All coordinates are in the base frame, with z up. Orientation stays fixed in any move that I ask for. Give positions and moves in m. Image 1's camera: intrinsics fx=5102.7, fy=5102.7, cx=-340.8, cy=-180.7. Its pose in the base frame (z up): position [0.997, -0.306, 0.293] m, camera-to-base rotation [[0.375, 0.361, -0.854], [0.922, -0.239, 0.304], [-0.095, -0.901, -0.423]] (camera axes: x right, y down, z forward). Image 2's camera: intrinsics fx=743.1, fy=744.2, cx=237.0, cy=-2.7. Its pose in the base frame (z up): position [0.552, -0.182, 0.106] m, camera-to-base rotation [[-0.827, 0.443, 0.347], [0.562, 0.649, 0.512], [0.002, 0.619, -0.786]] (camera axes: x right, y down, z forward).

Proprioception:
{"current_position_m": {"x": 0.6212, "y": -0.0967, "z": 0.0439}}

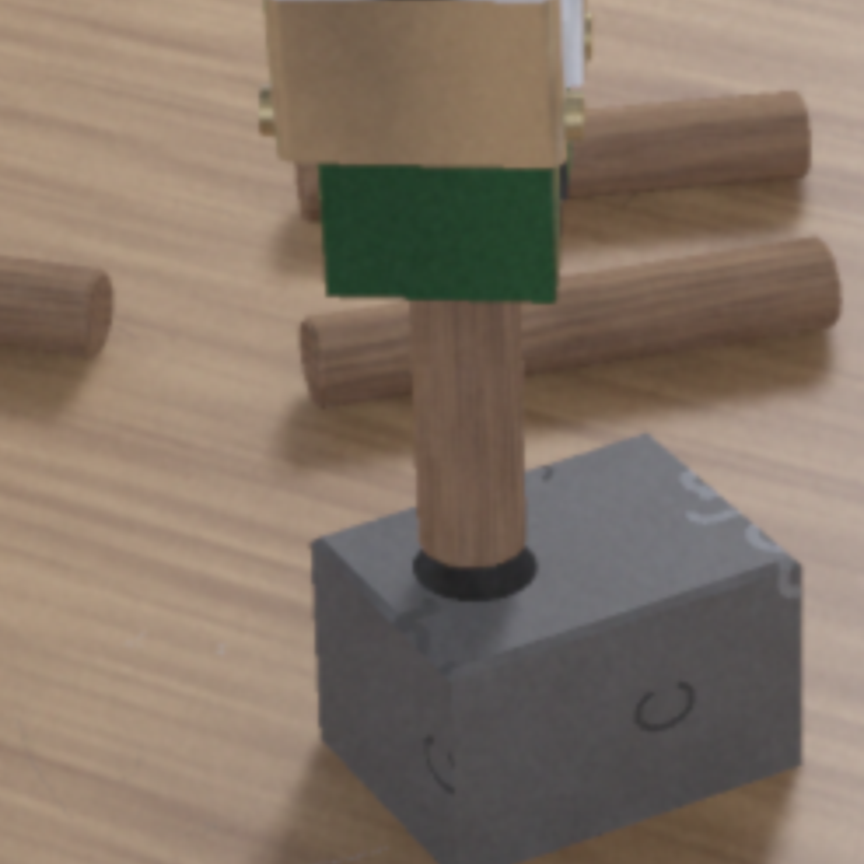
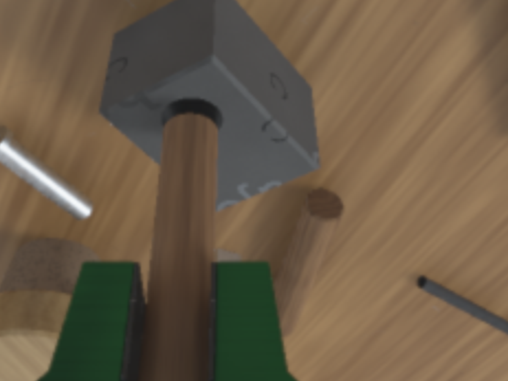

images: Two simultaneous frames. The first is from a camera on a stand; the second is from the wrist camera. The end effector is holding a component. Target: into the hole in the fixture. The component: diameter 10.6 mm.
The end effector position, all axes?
{"x": 0.6212, "y": -0.0967, "z": 0.0439}
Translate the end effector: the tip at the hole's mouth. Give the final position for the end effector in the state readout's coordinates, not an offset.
{"x": 0.6212, "y": -0.0965, "z": 0.0409}
